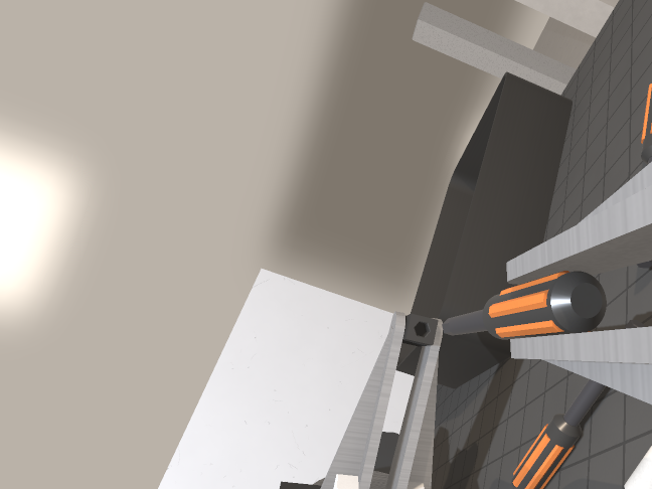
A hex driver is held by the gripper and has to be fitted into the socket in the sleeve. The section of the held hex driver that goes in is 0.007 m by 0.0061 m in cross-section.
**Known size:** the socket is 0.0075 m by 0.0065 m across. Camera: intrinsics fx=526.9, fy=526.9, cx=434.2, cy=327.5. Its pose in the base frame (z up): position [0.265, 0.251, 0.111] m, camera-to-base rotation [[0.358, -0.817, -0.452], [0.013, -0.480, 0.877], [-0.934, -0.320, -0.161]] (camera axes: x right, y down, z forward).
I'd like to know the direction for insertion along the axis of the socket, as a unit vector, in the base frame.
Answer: [-0.57, 0.82, 0.07]
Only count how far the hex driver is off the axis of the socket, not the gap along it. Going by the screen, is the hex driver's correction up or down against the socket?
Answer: The correction is up on the screen.
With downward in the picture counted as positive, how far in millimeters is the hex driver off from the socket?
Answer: +1 mm
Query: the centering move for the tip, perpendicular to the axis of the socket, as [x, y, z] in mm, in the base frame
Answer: [1.2, 0.8, 0.2]
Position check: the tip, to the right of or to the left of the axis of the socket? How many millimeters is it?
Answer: 0 mm
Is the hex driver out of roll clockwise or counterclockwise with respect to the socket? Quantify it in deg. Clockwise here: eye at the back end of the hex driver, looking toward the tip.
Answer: 3 degrees clockwise
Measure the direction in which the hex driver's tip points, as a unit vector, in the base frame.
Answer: [-0.57, 0.82, 0.07]
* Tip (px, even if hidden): (449, 327)
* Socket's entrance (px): (422, 329)
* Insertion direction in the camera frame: [-0.26, 0.05, 0.96]
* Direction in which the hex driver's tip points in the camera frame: [-0.26, 0.05, 0.96]
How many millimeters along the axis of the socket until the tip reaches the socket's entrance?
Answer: Unclear from nearly end-on: about 29 to 55 mm. A side view would settle it.
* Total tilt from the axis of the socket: 0 degrees
